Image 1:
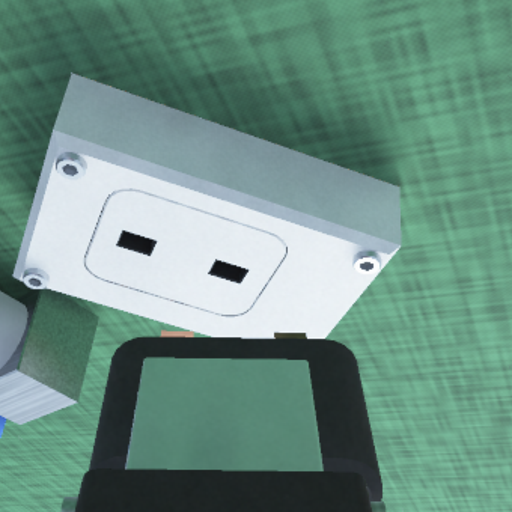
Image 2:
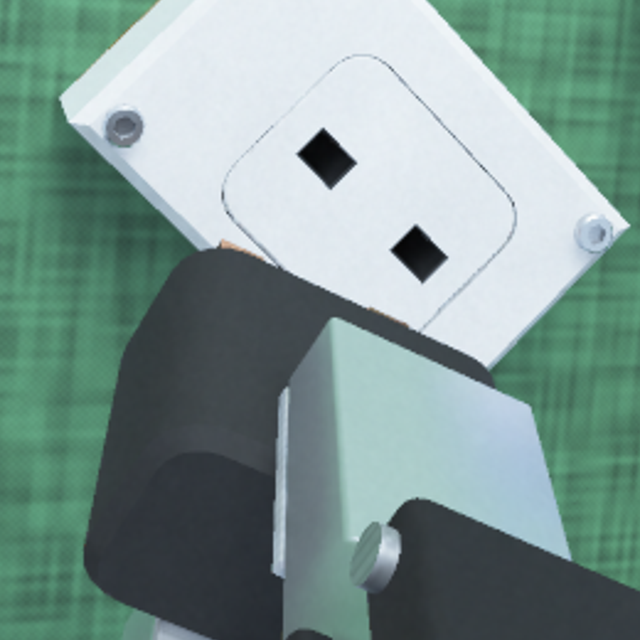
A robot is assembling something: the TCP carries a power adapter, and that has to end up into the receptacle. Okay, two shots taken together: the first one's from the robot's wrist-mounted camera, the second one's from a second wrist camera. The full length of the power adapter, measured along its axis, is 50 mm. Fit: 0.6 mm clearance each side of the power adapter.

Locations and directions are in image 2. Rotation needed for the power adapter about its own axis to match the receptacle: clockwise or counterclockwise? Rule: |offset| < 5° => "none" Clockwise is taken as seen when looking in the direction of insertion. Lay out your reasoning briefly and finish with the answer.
Across its leading end, its midline runs from [215, 247] to [402, 333]
Matched to the receptacle, that would run from [239, 222] to [378, 357]
So it's rolled about 21° counterclockwise
=> clockwise
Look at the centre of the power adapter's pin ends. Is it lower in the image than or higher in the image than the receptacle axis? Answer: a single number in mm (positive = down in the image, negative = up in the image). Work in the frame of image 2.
2.2
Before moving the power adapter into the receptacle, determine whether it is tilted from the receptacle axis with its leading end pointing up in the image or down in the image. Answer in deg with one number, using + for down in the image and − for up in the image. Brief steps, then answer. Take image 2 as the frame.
Leading end at [310, 291]
10 mm back along its center line: [309, 338]
If it were straight, that would be at [329, 317]
The difference has a component of 20.8 px down in the image
At about 7.61 px/mm, that's 20.8 / 7.61 = 2.7 mm
Its rear end leans asin(2.7 / 10) = 16° that way, so its leading end points up in the image
=> -16
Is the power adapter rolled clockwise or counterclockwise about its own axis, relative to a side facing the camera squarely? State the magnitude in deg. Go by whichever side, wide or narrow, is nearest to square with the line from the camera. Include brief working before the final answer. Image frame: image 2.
Across its leading end, its midline runs from [215, 247] to [402, 333]
Square to the camera, that would run from [203, 290] to [416, 292]
So it's rolled about 28° clockwise
=> clockwise, 28°
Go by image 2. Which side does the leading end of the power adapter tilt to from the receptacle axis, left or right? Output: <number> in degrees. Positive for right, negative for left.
14
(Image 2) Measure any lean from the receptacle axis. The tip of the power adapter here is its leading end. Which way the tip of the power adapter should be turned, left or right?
It should be turned to the left.
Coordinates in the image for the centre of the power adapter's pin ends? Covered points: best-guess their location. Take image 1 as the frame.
[233, 338]
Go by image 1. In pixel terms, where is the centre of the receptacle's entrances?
[183, 257]
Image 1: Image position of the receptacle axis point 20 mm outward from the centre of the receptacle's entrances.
[170, 329]
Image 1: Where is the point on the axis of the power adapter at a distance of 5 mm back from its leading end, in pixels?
[233, 353]
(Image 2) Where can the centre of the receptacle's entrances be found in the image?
[373, 207]
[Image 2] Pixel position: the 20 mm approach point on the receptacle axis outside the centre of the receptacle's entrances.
[413, 246]
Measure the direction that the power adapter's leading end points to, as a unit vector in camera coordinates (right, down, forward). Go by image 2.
[0.00, -0.39, 0.92]
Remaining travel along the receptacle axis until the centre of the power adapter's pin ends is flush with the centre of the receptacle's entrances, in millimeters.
28.1 mm
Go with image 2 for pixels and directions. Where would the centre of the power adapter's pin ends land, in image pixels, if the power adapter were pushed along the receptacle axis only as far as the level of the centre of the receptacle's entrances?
[265, 229]
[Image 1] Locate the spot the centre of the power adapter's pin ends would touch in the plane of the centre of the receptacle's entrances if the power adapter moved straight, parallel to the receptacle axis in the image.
[245, 233]
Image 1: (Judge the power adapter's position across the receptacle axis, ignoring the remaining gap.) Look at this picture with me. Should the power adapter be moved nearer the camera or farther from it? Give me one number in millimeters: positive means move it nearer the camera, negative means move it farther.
-11.2 mm
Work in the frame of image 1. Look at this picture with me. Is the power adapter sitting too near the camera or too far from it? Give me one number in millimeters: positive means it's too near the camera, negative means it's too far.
+11.2 mm
